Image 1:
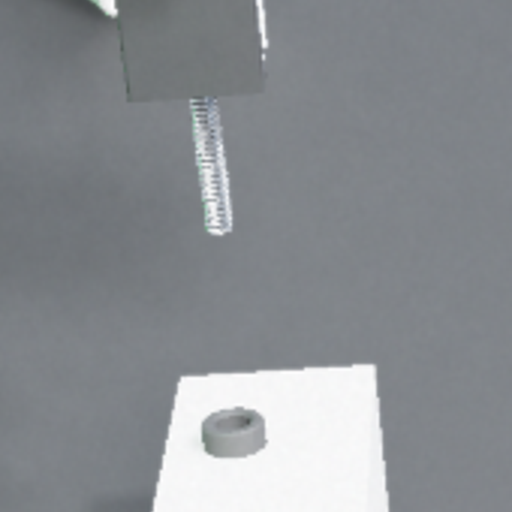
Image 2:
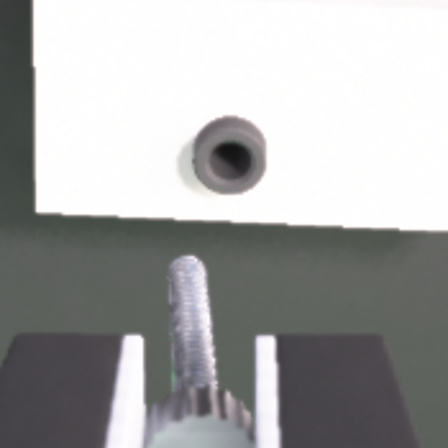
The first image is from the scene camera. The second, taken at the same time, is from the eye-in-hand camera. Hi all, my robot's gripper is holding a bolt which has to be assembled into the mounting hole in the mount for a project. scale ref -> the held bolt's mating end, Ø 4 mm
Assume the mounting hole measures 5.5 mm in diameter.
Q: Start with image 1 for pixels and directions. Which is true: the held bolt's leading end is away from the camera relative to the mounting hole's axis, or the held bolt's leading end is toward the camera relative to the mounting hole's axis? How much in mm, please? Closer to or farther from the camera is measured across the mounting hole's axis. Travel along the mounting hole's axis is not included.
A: 4 mm away
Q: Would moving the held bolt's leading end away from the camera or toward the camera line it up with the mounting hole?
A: Toward
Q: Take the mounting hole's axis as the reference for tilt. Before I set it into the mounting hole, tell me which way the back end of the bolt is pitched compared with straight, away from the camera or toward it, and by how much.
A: Toward the camera by 5°
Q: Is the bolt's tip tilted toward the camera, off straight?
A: No.
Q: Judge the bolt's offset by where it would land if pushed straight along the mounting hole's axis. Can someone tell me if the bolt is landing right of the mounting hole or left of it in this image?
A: It's landing right of it.
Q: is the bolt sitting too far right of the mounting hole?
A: yes
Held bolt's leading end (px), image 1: (219, 229)
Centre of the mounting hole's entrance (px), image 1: (232, 420)
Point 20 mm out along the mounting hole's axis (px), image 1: (217, 299)
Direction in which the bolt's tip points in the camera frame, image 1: [0.01, 0.85, 0.53]
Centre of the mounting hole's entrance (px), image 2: (230, 163)
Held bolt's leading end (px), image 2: (186, 271)
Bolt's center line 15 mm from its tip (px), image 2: (192, 352)
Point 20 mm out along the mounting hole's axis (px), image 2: (228, 238)
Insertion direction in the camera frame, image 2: [0.03, -0.33, 0.94]
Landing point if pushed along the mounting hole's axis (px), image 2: (197, 153)
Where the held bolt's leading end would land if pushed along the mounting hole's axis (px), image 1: (241, 407)
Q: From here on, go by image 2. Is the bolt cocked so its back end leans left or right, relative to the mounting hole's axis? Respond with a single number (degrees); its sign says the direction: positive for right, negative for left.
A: 5
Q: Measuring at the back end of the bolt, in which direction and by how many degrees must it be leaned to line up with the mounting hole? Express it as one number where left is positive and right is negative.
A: +5°
